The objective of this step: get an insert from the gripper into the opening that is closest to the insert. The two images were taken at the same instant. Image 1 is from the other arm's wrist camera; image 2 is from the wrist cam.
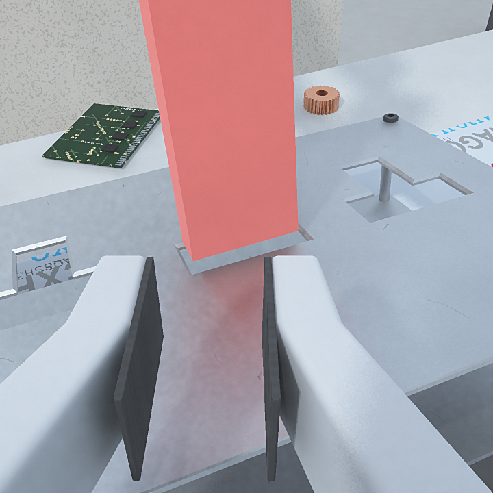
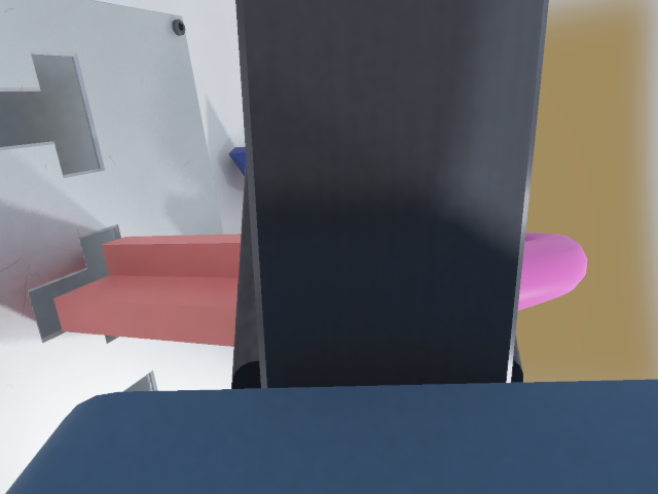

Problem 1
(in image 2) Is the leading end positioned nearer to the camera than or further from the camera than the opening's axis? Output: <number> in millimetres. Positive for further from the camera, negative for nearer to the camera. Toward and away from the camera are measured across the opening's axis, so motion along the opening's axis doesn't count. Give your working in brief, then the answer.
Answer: Image 2: leading end at [100, 296], opening at [87, 294]
Image 1: leading end at [228, 219], opening at [230, 225]
Let g be the gap along the axis, d the offset away from image 2's camera, and s the offset downward in image 2
s ≈ 0.5 mm
In image 2 it looks 4.1 mm out along the axis: 0.64 g + 0.77 d = 4.1
In image 1 it looks 2.0 mm out along the axis: 0.85 g - 0.52 d + 0.06 s = 2.0
Solving: g = 3.7 mm, d = 2.3 mm
So: +2.3
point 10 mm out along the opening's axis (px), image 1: [228, 199]
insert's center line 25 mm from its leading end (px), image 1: [219, 149]
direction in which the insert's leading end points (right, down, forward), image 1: [0.09, 0.82, 0.57]
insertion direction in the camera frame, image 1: [0.08, 0.82, 0.57]
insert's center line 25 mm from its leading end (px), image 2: [153, 298]
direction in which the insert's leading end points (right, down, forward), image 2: [-0.91, 0.01, 0.42]
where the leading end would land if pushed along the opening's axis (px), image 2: [92, 295]
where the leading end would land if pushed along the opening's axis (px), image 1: [229, 228]
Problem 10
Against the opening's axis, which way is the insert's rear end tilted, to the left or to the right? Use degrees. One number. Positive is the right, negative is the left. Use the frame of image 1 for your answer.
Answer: 0
